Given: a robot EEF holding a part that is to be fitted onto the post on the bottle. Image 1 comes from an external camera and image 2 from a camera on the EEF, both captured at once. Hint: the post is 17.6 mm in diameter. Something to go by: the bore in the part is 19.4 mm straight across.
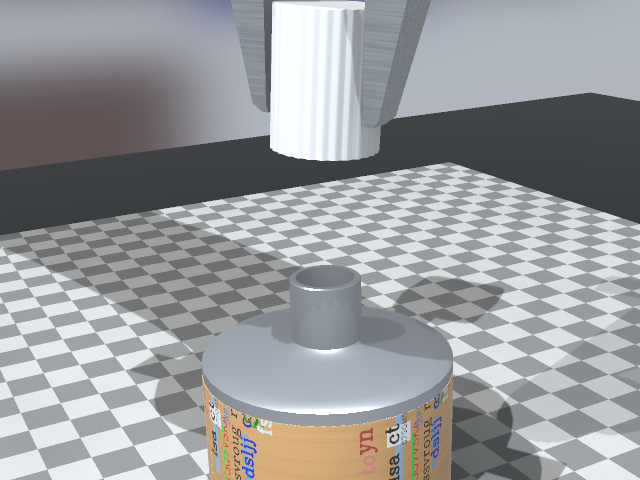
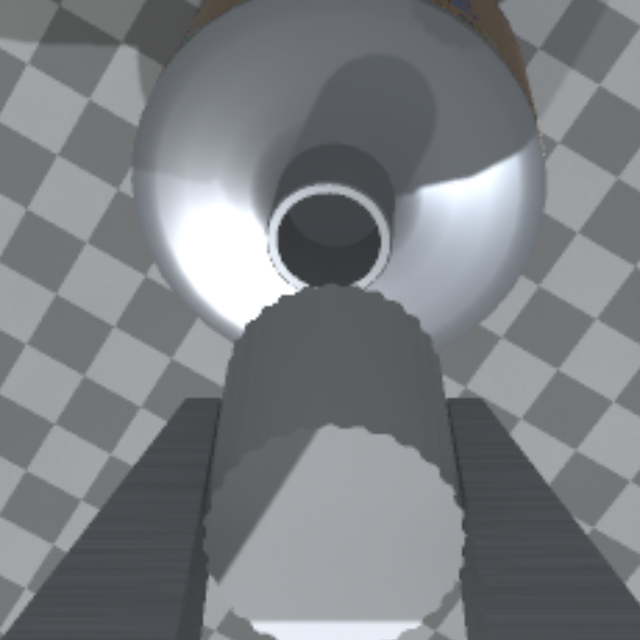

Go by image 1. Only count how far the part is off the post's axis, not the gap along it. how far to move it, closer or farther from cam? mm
farther, 4.3 mm
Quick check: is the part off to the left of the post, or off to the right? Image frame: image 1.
It's off to the right.
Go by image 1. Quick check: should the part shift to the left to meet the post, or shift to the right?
It should shift to the left.
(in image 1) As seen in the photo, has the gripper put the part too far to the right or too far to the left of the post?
It has put it too far to the right.
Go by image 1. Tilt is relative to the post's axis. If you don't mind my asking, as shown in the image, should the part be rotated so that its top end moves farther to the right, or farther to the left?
Its top end should move 4° farther to the left.
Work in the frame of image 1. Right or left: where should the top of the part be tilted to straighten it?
left
